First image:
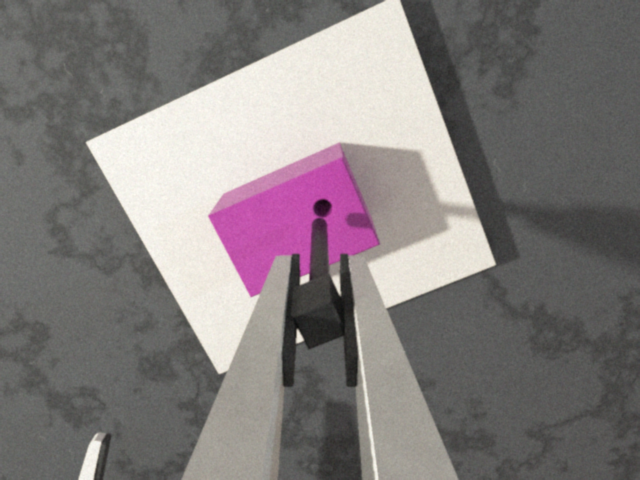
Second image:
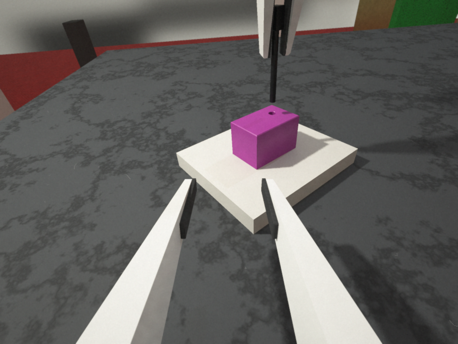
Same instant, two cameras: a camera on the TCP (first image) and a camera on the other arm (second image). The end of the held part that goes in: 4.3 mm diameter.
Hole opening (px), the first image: (323, 208)
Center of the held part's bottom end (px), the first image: (319, 225)
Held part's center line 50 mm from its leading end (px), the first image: (319, 302)
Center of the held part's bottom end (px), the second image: (272, 101)
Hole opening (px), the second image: (272, 113)
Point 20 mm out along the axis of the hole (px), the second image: (273, 87)
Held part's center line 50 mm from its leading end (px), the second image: (275, 23)
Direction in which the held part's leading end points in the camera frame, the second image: [0.07, 0.78, 0.62]
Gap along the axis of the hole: 10.2 mm
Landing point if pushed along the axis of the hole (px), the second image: (271, 114)
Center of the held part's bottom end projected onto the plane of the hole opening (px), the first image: (319, 215)
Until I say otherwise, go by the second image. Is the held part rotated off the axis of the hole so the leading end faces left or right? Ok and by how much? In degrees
0°
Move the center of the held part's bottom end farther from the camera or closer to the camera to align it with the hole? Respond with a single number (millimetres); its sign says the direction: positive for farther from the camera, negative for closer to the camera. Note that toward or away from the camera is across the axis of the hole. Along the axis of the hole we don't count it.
2.3
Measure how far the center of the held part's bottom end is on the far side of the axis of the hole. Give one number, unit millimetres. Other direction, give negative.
-2.3
